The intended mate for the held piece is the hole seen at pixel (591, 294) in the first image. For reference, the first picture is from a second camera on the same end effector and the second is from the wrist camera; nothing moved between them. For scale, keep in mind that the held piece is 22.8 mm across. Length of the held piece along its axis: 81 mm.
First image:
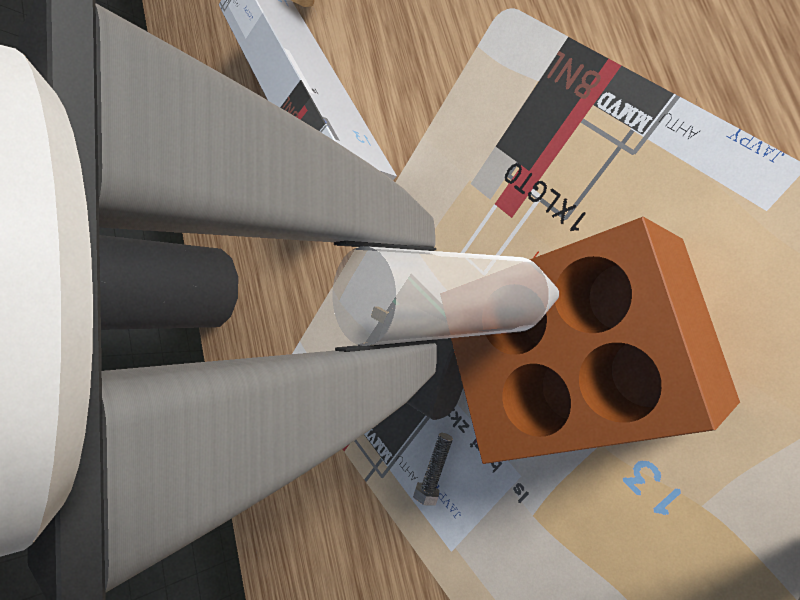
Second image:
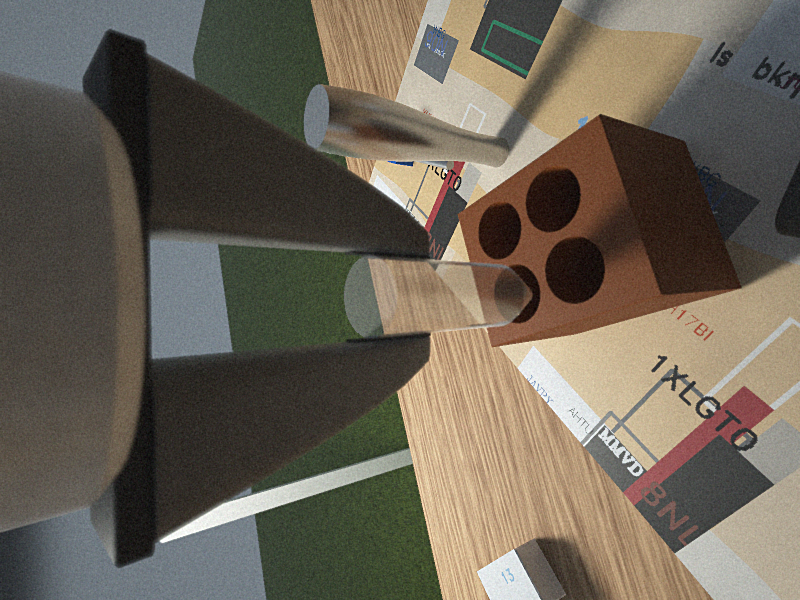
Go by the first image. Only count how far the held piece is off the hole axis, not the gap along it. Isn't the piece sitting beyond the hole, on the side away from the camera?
Yes
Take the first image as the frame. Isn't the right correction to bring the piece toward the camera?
Yes
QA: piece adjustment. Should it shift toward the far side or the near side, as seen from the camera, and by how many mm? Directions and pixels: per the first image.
Near side, 11.0 mm
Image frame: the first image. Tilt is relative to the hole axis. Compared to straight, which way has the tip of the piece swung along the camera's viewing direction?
Toward the camera
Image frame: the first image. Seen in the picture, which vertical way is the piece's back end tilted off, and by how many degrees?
Down, 3°
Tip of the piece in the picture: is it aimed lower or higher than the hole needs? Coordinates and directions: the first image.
higher
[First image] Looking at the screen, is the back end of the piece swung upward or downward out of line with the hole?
downward
